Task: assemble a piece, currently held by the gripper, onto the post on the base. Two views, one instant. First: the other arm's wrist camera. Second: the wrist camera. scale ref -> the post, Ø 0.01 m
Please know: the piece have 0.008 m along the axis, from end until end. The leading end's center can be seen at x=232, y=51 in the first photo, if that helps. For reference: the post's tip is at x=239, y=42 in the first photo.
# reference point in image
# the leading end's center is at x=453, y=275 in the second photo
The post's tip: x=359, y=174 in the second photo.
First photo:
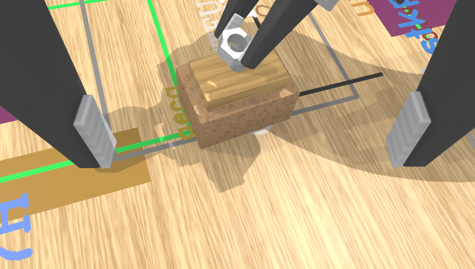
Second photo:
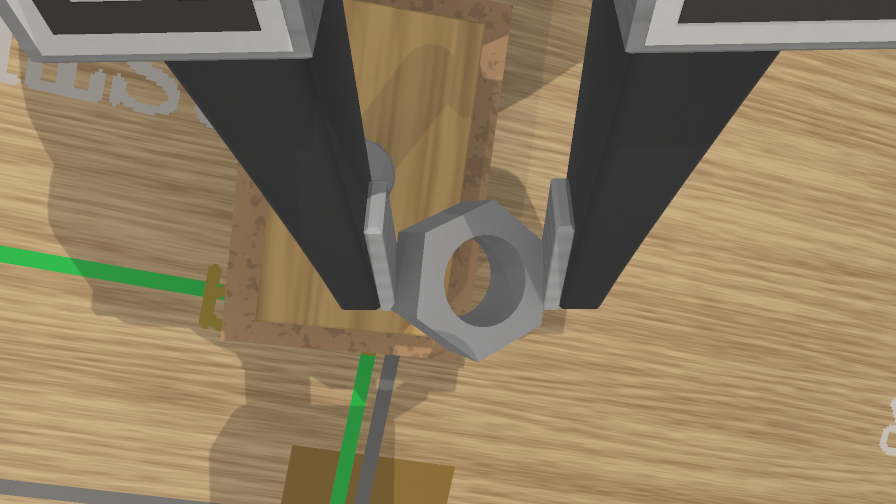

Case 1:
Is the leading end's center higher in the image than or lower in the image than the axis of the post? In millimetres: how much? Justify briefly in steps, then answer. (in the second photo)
Leading end at x=453, y=275, post at x=359, y=174
Gap along the axis ≈ 10.3 mm
Pushed straight on, it lands at x=440, y=263
Its miss has a component of 89.7 px toward the bottom of the picture
Scale that way ≈ 7.25 px/mm
Offset = 89.7 / 7.25 = 12.4 mm
=> lower, 12.4 mm
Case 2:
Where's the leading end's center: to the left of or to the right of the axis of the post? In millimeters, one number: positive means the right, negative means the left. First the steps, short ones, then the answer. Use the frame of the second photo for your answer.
Leading end at x=453, y=275, post at x=359, y=174
Gap along the axis ≈ 10.3 mm
Pushed straight on, it lands at x=440, y=263
Its miss has a component of 80.0 px to the right
Scale that way ≈ 7.24 px/mm
Offset = 80.0 / 7.24 = 11.0 mm
=> 11.0
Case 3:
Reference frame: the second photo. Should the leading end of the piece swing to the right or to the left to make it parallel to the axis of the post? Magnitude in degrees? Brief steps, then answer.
Leading end at x=453, y=275
10 mm back along its center line: x=492, y=282
If it were straight, that would be at x=469, y=290
The difference has a component of 23.6 px to the right
At about 8.86 px/mm, that's 23.6 / 8.86 = 2.7 mm
Its tail end leans asin(2.7 / 10) = 16° that way, so its leading end points to the left
=> right, 16 deg
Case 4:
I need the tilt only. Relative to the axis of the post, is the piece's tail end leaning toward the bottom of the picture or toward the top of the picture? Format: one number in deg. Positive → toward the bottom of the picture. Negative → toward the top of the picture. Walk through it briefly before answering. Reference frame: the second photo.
Leading end at x=453, y=275
10 mm back along its center line: x=492, y=282
If it were straight, that would be at x=469, y=290
The difference has a component of 6.5 px toward the top of the picture
At about 8.93 px/mm, that's 6.5 / 8.93 = 0.7 mm
Its tail end leans asin(0.7 / 10) = 4° that way, so its leading end points toward the bottom of the picture
=> -4
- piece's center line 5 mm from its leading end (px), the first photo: x=235, y=46
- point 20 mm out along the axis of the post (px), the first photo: x=243, y=15
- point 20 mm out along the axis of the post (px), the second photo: x=366, y=176
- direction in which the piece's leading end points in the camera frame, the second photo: [-0.42, -0.04, 0.90]
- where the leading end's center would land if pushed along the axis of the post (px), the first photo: x=231, y=64
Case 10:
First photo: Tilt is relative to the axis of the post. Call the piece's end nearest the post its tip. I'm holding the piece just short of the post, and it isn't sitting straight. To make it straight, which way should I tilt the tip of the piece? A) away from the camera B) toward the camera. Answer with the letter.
B
